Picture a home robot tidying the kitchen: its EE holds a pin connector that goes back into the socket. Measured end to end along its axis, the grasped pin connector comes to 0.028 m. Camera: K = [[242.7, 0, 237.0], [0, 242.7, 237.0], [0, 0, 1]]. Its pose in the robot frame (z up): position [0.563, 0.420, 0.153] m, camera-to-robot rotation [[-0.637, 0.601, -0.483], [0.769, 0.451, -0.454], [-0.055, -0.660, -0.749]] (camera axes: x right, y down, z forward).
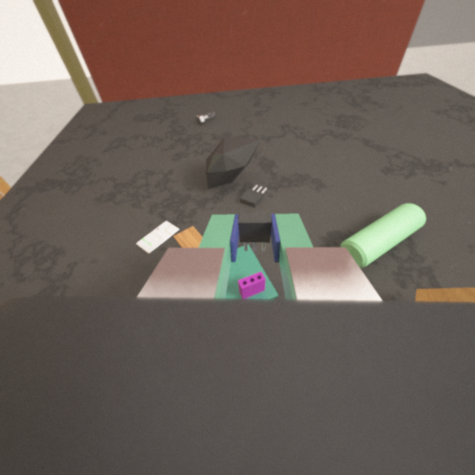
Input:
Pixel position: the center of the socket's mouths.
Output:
(251, 279)

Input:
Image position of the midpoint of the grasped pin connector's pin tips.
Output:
(254, 249)

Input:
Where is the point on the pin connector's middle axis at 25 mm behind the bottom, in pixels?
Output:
(254, 221)

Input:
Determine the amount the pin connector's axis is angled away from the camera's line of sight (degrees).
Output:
34 degrees

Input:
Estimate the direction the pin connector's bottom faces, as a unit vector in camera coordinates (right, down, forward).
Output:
[0.05, 0.61, 0.79]

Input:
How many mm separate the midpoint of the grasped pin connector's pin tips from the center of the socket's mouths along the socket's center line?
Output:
24.6 mm

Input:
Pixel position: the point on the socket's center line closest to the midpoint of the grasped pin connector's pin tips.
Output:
(251, 256)

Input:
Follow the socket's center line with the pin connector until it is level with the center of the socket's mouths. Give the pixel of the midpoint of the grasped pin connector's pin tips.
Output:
(254, 273)

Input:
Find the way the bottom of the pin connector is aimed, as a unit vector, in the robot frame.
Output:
[-0.05, -0.05, -1.00]

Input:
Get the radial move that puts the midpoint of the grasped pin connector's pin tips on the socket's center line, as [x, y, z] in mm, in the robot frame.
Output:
[5.1, 1.5, 0.0]

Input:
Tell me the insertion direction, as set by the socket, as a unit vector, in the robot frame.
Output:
[0.00, 0.00, -1.00]

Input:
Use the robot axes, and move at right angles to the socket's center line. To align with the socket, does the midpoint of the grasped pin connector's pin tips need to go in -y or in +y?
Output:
+y

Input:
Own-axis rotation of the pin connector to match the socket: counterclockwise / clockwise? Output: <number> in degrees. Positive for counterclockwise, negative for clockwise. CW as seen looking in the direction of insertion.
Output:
25

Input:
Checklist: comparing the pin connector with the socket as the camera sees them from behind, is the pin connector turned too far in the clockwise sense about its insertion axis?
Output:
Yes

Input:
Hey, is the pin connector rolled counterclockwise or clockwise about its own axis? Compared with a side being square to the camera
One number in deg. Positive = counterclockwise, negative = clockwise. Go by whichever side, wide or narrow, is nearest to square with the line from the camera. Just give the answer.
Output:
1

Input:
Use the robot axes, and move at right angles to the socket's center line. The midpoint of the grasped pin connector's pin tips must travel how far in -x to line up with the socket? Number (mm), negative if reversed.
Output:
-5.1

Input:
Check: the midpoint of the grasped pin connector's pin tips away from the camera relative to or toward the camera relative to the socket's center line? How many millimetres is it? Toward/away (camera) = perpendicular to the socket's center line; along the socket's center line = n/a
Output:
Away, 5.0 mm

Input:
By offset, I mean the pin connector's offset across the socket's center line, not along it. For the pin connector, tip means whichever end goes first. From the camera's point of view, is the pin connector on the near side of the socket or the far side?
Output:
The far side.

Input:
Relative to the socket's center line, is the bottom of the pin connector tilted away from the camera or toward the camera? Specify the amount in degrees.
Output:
Away, 4 degrees

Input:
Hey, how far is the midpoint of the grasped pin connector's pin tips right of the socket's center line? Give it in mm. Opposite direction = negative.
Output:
1.9

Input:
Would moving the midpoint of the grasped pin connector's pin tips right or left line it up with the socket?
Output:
Left

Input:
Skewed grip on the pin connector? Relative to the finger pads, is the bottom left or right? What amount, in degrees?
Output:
0 degrees

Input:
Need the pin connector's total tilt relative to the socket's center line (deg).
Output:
4 degrees
